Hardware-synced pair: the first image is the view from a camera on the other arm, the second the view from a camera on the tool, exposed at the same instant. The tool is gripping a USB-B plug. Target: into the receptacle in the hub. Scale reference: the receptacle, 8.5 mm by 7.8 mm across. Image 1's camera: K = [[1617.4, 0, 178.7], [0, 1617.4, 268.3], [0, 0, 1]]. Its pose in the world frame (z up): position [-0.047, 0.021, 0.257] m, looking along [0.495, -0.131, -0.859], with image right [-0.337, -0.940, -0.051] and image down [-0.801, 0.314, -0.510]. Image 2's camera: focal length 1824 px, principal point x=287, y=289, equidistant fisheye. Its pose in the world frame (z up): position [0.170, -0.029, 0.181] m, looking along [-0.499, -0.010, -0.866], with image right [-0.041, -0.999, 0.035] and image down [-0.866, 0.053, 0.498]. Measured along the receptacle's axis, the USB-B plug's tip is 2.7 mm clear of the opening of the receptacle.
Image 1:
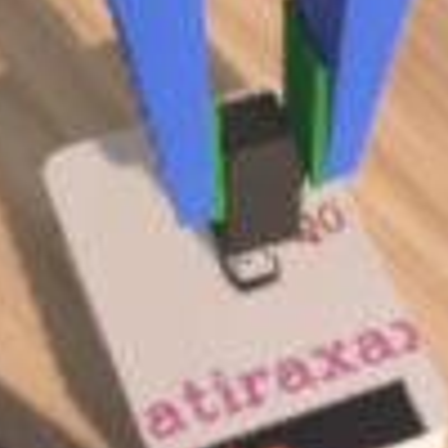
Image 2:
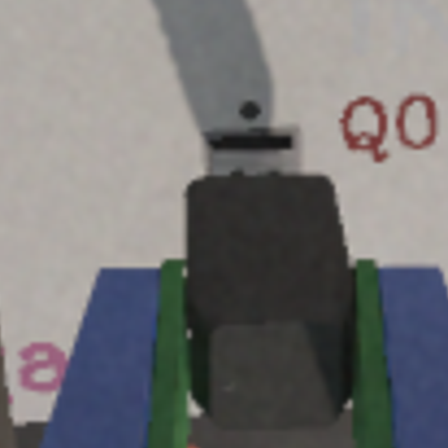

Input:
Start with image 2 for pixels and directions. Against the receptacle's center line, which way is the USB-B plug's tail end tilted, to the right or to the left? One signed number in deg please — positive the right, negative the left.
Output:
2
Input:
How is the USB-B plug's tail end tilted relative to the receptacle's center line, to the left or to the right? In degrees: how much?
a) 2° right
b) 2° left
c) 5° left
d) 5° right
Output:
a
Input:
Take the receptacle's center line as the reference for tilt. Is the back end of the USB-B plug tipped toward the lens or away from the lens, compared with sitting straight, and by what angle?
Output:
Toward the lens, 2°
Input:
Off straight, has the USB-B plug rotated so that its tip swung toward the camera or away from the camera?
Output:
Away from the camera
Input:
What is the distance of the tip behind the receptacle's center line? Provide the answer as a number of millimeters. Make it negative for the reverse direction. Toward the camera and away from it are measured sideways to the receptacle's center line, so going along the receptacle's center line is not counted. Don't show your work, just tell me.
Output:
0.2
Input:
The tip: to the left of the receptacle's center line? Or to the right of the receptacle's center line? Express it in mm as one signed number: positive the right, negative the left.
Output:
0.0
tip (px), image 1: x=250, y=260
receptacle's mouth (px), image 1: x=250, y=267
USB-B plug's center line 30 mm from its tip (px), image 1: x=251, y=153
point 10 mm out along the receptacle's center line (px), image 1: x=250, y=237
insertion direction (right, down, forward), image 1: [0.05, 0.51, 0.86]
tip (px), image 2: x=253, y=183
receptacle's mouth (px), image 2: x=253, y=170
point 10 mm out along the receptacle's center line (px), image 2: x=255, y=216
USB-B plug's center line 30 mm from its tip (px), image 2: x=270, y=328
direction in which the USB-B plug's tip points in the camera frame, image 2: [-0.06, -0.46, 0.89]
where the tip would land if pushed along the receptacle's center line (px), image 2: x=253, y=171
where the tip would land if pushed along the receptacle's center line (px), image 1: x=251, y=268
